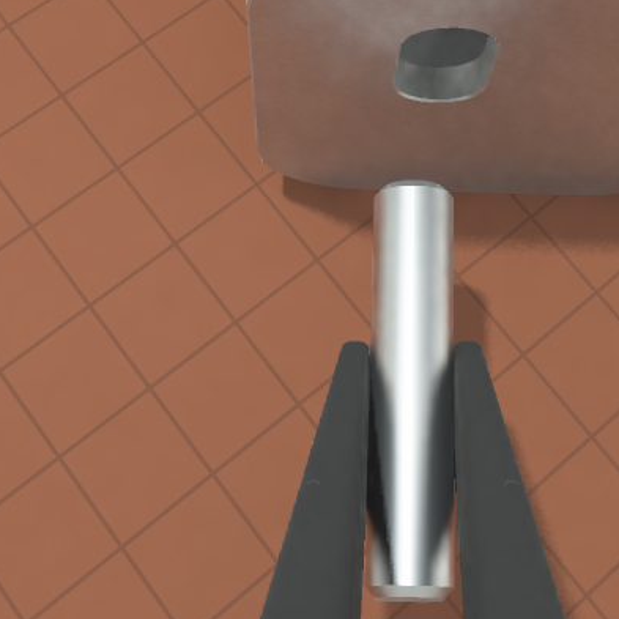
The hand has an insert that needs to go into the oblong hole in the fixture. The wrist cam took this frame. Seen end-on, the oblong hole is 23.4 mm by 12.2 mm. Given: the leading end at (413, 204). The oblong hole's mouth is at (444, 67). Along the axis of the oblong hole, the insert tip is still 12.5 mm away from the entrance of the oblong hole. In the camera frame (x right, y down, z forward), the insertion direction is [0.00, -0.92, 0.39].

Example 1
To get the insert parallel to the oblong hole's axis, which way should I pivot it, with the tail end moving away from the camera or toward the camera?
away
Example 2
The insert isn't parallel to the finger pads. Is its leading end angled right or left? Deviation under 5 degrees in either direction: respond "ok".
ok
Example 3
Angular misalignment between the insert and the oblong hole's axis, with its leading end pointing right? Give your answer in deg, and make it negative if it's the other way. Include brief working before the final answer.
Leading end at (413, 204)
50 mm back along its center line: (409, 589)
If it were straight, that would be at (414, 590)
The difference has a component of 4.4 px left
At about 8.08 px/mm, that's 4.4 / 8.08 = 0.5 mm
Its tail end leans asin(0.5 / 50) = 1° that way, so its leading end points right
Answer: 1
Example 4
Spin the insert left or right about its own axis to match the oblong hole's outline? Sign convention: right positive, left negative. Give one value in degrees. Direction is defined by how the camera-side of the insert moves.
5
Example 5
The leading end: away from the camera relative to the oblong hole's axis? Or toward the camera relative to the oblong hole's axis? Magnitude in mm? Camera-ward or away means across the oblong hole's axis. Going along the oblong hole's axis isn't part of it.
away, 19.1 mm
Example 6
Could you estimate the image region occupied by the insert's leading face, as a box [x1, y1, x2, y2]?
[383, 180, 444, 225]
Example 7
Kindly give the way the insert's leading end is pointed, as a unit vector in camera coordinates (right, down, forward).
[0.01, -0.91, 0.42]
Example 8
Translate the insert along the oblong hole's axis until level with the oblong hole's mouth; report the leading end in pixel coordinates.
(413, 121)
